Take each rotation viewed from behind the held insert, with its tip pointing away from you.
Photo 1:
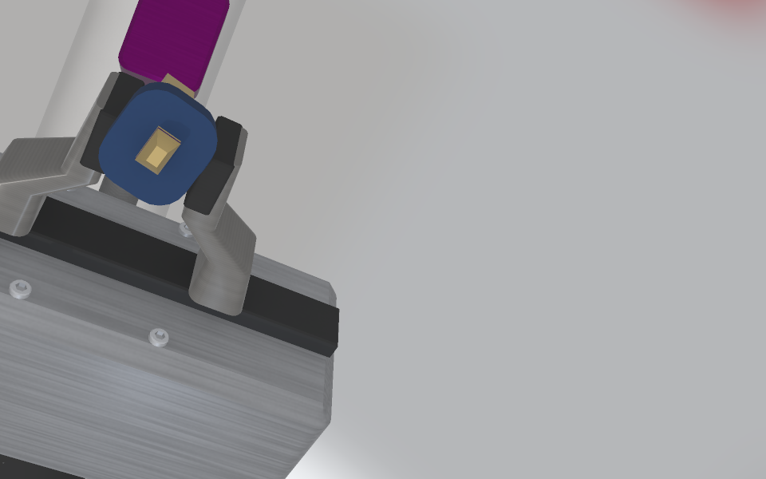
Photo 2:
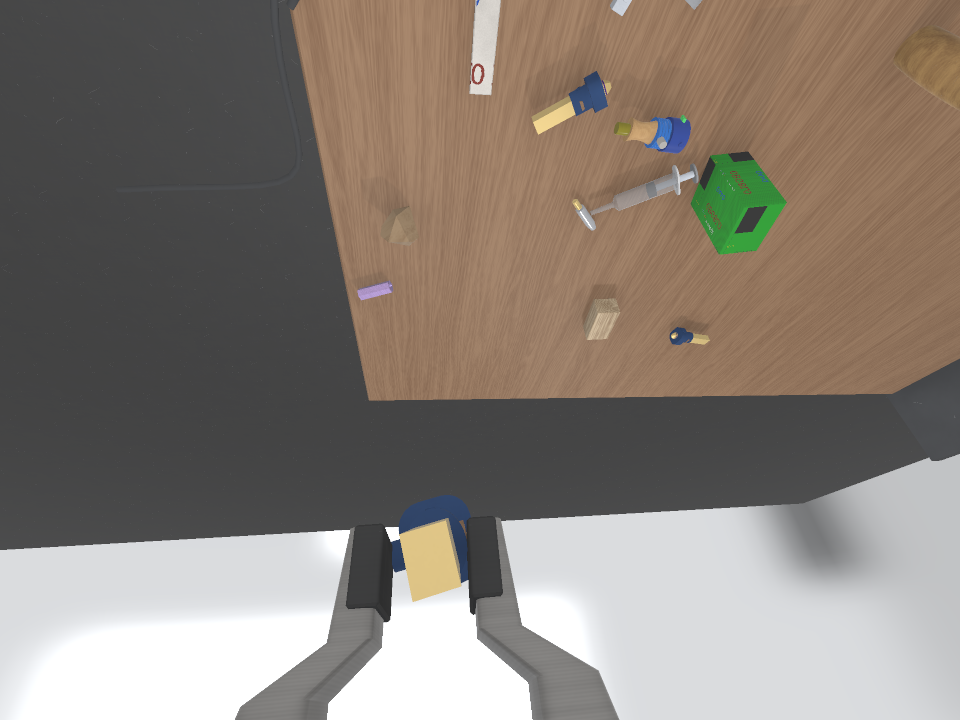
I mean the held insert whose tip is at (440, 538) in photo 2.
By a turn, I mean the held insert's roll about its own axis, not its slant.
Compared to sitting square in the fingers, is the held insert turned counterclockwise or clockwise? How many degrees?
counterclockwise, 12°
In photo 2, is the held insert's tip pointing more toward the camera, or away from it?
away
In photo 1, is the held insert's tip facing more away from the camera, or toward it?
toward
